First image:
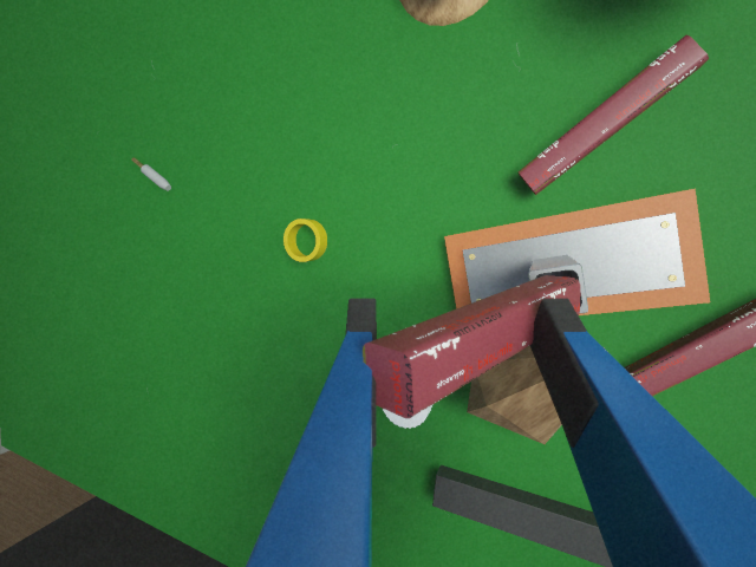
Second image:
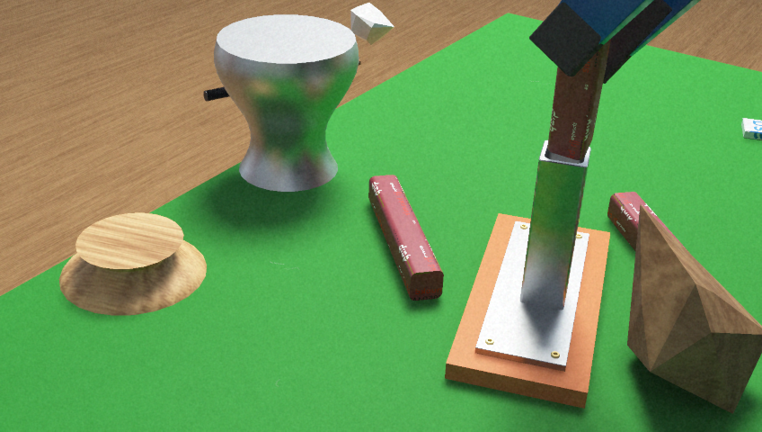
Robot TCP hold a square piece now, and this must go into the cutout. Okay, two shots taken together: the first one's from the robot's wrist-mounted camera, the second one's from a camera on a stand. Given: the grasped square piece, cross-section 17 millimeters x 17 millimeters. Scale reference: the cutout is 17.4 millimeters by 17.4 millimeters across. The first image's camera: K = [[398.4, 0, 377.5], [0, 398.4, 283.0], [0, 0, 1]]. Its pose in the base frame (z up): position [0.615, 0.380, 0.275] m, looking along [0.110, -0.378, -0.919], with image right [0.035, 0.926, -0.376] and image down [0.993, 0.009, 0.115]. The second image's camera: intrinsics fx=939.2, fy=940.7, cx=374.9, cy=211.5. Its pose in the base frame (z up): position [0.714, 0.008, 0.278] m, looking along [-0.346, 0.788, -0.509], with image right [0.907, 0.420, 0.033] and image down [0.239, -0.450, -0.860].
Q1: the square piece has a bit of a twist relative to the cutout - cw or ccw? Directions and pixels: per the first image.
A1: cw
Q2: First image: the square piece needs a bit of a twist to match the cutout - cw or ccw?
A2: ccw
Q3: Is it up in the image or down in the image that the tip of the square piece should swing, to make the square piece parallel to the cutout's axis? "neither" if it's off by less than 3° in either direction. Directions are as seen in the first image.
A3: down
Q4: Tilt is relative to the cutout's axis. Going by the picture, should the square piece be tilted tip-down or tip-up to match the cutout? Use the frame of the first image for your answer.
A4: tip-down
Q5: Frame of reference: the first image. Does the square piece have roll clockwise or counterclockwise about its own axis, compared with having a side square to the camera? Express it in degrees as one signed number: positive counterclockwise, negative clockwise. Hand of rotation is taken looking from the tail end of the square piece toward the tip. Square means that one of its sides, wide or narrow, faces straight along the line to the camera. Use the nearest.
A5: -32
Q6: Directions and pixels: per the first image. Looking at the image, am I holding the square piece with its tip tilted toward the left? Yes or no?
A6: No
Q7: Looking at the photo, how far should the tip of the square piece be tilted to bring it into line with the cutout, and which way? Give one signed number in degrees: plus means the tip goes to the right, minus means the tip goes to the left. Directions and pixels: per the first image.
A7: -24°
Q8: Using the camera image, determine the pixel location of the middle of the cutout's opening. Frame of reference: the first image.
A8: (557, 291)
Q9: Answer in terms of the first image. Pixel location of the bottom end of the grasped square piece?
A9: (558, 296)
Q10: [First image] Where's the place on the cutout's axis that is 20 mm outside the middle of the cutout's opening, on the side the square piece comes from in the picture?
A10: (559, 298)
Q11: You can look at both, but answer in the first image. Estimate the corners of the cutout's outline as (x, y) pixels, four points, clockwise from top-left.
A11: (533, 274), (577, 268), (583, 309), (539, 313)
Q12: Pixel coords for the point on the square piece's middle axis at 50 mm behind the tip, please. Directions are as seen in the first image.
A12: (495, 327)
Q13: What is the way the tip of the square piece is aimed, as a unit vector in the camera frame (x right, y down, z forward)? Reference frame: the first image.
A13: [0.72, -0.18, 0.67]
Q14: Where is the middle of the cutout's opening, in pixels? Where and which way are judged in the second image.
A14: (565, 153)
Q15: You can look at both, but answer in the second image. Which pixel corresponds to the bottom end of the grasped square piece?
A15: (570, 142)
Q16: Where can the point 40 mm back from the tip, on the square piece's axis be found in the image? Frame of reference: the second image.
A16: (579, 80)
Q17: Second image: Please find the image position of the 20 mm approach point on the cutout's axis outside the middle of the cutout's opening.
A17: (571, 112)
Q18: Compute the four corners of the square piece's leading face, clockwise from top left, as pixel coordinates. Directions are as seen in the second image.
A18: (558, 123), (594, 134), (582, 162), (545, 150)
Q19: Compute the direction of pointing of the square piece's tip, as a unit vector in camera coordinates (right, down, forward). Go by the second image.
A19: [0.07, 0.57, 0.82]
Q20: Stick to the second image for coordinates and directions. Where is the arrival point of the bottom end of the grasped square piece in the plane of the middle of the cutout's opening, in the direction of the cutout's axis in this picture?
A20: (568, 153)
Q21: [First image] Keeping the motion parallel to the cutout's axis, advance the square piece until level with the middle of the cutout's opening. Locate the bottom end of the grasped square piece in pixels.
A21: (558, 294)
